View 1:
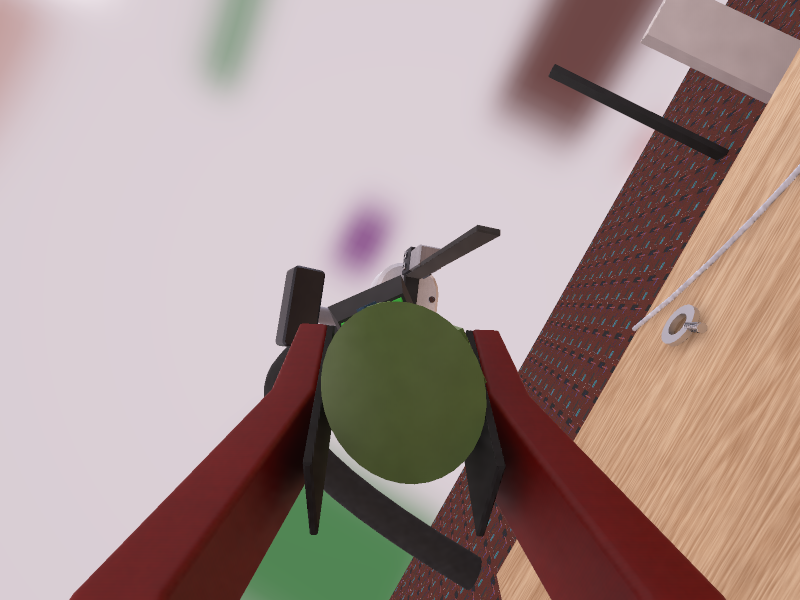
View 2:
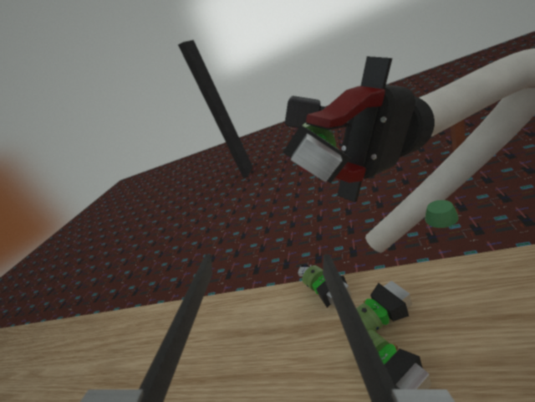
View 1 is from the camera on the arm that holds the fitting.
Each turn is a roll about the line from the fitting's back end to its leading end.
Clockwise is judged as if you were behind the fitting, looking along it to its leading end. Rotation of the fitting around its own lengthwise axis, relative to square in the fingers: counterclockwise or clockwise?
counterclockwise
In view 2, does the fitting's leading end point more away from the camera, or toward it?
toward
